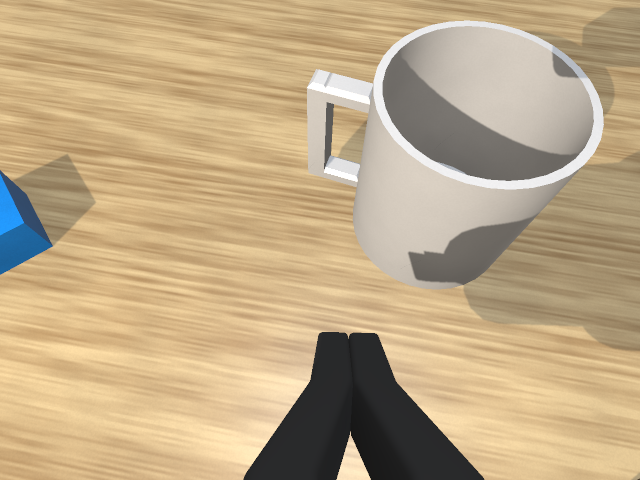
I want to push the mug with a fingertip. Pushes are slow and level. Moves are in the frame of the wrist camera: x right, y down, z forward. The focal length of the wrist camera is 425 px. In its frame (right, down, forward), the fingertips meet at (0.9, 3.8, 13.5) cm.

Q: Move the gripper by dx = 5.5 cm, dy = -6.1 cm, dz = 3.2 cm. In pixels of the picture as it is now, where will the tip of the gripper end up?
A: (481, 182)

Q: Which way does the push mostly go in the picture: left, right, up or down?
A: up

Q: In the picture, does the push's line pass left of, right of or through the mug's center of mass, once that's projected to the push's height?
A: Right of it

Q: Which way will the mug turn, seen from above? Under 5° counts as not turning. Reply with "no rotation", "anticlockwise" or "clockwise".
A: anticlockwise
